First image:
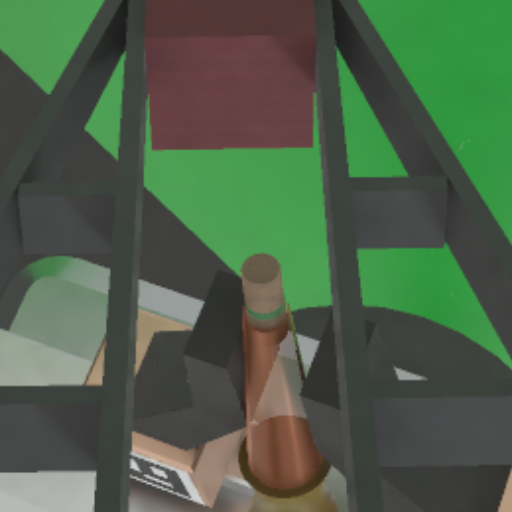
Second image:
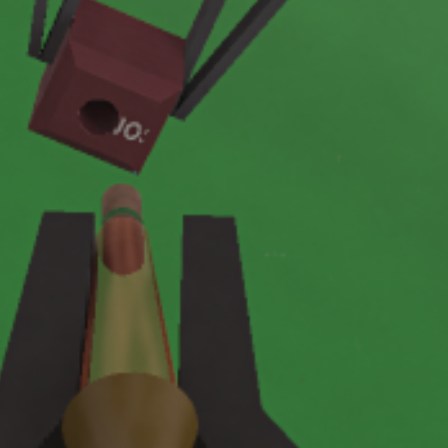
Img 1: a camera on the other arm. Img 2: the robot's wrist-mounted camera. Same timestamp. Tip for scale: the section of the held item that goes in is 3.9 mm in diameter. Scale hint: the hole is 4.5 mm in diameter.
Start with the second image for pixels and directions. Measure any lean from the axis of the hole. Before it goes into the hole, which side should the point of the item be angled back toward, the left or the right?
It should be angled back toward the right.
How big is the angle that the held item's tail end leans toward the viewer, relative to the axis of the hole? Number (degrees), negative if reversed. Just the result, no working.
-1
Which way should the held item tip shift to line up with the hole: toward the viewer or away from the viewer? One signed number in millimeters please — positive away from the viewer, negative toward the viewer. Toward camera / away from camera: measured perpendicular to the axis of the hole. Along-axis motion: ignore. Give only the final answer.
1.7
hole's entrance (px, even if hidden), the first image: [227, 107]
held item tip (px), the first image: [260, 268]
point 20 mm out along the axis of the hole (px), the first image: [229, 244]
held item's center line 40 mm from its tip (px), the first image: [289, 488]
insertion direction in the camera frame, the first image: [-0.02, -0.72, -0.69]
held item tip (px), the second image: [121, 199]
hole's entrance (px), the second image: [98, 117]
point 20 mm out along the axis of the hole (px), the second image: [83, 207]
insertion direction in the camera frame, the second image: [0.04, -0.38, 0.92]
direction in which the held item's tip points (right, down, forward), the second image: [-0.04, -0.40, 0.91]
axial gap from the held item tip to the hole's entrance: 20.4 mm
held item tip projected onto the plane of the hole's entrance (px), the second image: [132, 108]
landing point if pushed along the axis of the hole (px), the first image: [260, 129]
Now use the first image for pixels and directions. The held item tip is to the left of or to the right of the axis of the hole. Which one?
right
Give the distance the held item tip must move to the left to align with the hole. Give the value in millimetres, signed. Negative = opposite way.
3.0
